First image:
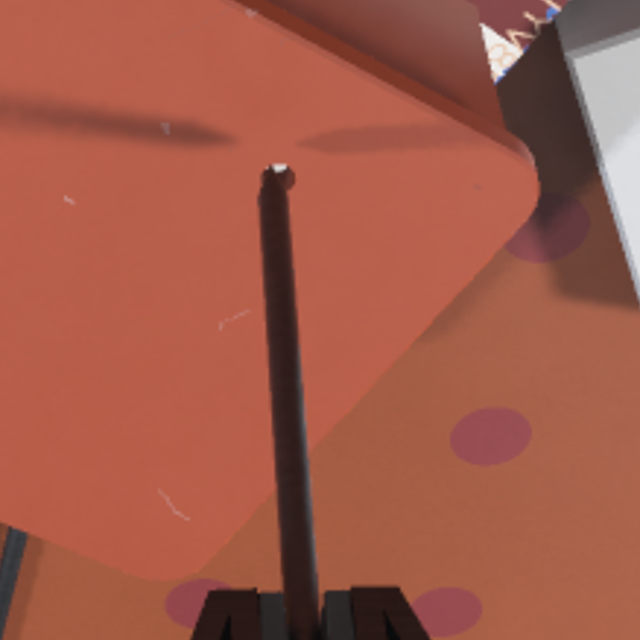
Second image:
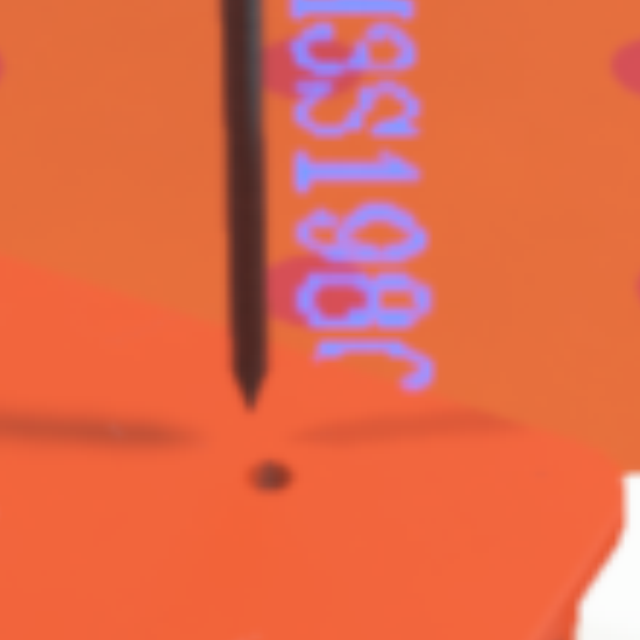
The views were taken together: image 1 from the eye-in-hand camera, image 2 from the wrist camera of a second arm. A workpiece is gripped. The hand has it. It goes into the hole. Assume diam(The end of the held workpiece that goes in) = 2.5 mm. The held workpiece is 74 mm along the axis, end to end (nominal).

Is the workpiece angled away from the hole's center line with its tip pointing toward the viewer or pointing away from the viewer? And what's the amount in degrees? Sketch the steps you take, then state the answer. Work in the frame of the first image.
Tip at [270, 166]
30 mm back along its center line: [290, 445]
If it were straight, that would be at [298, 426]
The difference has a component of 18.8 px away from the viewer
At about 10.17 px/mm, that's 18.8 / 10.17 = 1.8 mm
Its tail end leans asin(1.8 / 30) = 3° that way, so its tip points toward the viewer
Final answer: toward, 3 degrees
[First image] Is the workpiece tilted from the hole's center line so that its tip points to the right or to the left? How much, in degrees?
right, 1 degree
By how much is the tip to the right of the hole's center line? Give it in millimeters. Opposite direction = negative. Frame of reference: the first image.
-0.5
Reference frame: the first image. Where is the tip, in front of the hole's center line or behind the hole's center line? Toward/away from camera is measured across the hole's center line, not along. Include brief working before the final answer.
The first image: tip at [270, 166], hole at [277, 179]
The second image: tip at [250, 410], hole at [269, 476]
Let g be the gap along the axis, d the offset away from the first image's camera, and s the offset to the right in the first image
s ≈ -0.5 mm
In the first image it looks -1.1 mm out along the axis: 0.61 g + 0.79 d = -1.1
In the second image it looks 4.0 mm out along the axis: 0.76 g - 0.64 d + 0.14 s = 4.0
Solving: g = 2.5 mm, d = -3.3 mm
Final answer: in front
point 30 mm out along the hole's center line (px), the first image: [305, 433]
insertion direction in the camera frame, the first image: [-0.03, -0.72, 0.69]
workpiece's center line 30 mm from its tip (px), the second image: [241, 21]
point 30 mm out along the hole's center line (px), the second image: [268, 71]
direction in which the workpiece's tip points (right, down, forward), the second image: [-0.03, 0.70, 0.71]
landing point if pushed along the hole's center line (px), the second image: [250, 443]
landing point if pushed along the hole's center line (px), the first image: [268, 147]
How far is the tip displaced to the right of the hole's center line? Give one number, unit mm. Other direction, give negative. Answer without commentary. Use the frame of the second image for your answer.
-1.1
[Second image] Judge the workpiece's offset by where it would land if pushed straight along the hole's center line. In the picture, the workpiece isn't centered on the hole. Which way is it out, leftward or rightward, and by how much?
Leftward, 1.1 mm
